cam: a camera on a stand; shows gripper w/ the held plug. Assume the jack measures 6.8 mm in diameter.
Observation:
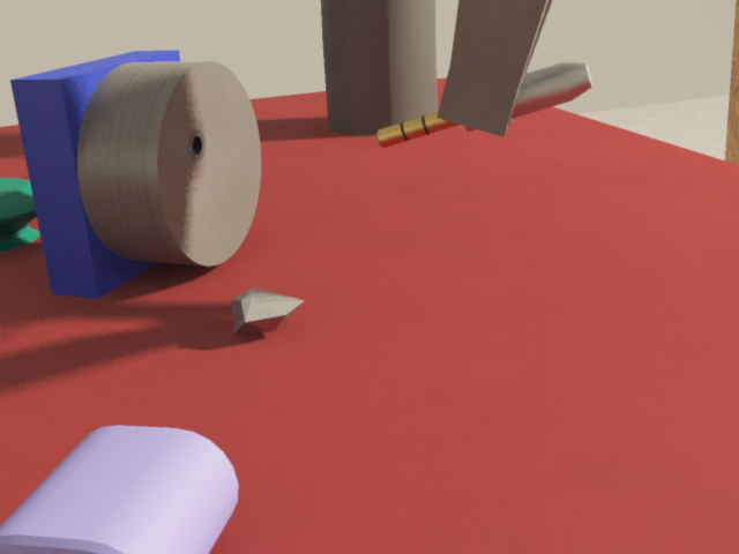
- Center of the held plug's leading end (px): [379, 139]
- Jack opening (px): [197, 145]
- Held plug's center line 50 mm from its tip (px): [523, 95]
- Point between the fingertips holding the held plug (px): [475, 119]
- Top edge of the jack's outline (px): [197, 136]
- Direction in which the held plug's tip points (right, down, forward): [-0.92, 0.24, 0.32]
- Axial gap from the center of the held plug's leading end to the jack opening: 69.7 mm
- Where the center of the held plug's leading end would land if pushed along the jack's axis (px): [198, 137]
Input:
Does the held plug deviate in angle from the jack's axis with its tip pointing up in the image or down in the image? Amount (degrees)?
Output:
Down, 17°
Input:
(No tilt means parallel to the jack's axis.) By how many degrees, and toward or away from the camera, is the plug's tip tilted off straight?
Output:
3 degrees, toward the camera.
